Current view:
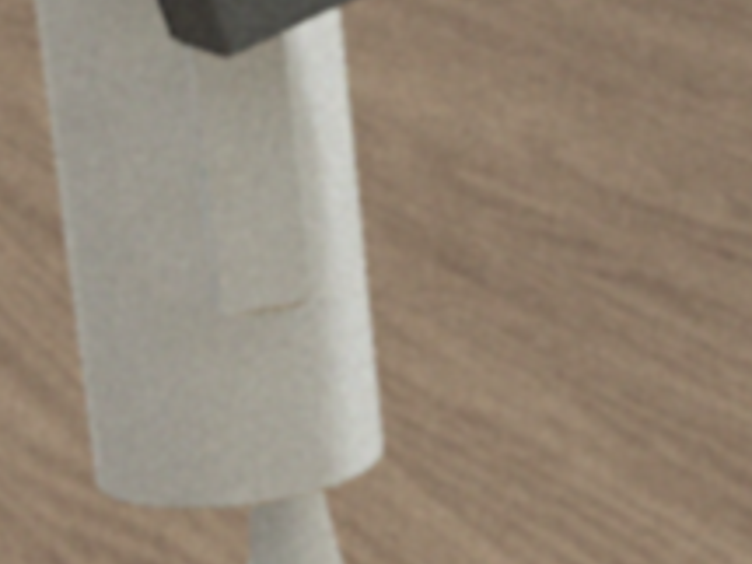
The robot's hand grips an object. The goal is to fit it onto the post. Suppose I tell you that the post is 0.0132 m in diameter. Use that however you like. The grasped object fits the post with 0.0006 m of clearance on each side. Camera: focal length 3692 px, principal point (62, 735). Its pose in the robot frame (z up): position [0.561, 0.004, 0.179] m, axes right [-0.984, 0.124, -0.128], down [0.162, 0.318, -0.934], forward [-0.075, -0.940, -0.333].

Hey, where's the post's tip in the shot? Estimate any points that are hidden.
(284, 477)
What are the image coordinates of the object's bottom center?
(239, 467)
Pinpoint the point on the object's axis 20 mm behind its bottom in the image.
(201, 136)
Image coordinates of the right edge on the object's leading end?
(381, 450)
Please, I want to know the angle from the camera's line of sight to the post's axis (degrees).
74 degrees
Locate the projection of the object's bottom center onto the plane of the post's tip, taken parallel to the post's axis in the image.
(241, 486)
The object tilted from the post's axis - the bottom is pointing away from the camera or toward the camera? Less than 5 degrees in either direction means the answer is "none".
none
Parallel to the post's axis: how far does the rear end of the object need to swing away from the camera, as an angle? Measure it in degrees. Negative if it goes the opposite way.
1
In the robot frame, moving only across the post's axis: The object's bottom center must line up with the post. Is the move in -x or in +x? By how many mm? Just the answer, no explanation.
-x, 2.7 mm
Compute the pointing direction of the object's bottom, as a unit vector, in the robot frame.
[0.00, -0.01, -1.00]
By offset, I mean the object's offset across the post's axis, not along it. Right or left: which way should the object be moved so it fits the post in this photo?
right
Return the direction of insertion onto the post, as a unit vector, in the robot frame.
[0.00, 0.00, -1.00]
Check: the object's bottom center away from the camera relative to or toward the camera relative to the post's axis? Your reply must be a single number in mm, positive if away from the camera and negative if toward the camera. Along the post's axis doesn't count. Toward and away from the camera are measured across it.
-0.9
